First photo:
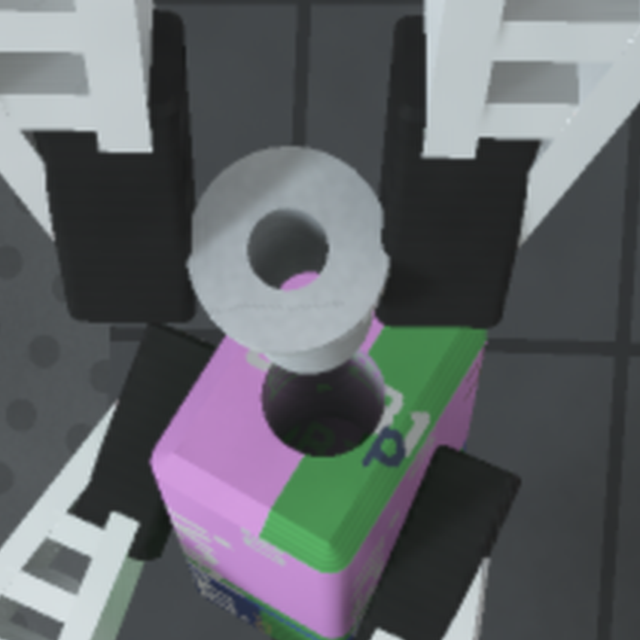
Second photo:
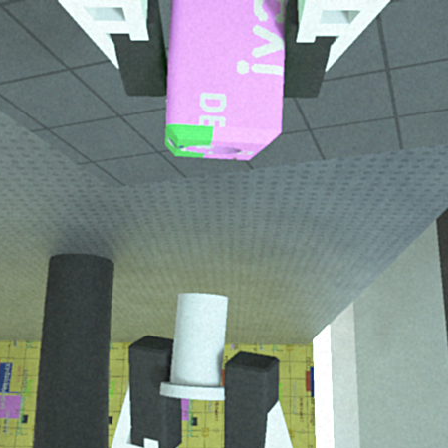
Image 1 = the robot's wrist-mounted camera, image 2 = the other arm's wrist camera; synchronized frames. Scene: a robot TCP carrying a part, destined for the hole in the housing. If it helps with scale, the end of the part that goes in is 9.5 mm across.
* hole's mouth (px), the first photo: (323, 397)
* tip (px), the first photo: (309, 308)
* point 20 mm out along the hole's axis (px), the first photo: (319, 311)
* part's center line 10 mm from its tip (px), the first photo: (298, 279)
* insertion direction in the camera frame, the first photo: [0.02, 0.15, 0.99]
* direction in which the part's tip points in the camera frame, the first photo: [0.07, -0.04, 1.00]
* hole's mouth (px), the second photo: (213, 150)
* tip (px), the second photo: (203, 295)
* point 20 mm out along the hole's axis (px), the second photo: (209, 251)
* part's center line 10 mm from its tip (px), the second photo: (198, 348)
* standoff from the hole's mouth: 28.6 mm
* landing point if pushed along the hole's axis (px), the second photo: (209, 147)
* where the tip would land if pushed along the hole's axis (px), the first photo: (317, 432)
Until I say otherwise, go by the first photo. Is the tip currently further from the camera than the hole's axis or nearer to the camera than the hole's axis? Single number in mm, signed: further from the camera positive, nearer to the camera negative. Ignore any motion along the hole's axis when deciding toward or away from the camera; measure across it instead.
-3.2
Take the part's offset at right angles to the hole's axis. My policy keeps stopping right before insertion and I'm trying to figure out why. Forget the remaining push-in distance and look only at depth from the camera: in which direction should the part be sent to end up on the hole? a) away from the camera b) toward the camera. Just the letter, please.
a
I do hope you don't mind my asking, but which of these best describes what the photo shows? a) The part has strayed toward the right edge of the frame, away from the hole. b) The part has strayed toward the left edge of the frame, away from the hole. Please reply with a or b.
b
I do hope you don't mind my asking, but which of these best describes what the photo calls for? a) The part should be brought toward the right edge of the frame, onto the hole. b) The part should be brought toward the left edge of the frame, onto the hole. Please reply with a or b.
a
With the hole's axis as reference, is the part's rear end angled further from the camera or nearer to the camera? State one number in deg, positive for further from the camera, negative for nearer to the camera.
-11
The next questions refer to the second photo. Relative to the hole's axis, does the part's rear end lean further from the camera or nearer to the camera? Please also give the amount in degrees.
11° nearer
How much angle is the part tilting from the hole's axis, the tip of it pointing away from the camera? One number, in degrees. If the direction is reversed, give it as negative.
11
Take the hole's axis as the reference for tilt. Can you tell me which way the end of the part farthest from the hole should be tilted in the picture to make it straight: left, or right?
Right
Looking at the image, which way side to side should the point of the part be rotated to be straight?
Left
